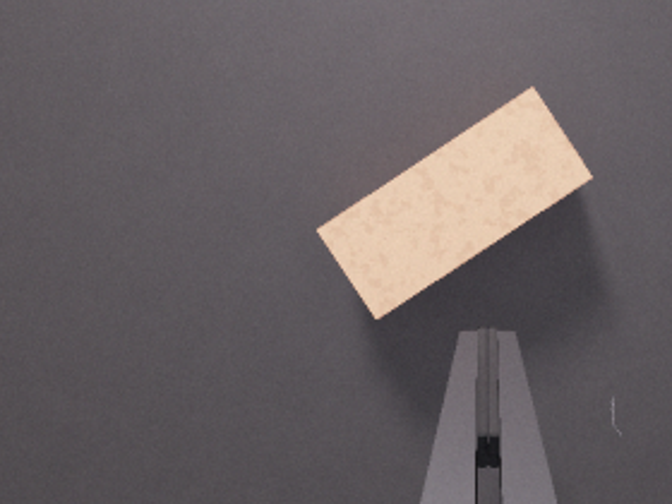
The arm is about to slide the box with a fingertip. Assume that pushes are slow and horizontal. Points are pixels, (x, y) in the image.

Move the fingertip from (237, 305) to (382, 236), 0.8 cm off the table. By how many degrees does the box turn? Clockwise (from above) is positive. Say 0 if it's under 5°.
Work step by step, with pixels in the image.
In the image, it goes mostly right.
The center of mass is at (457, 201).
The push's line passes through the center of mass.
Pushing right, through the center of mass, slides it with almost no turn.
Answer: 0
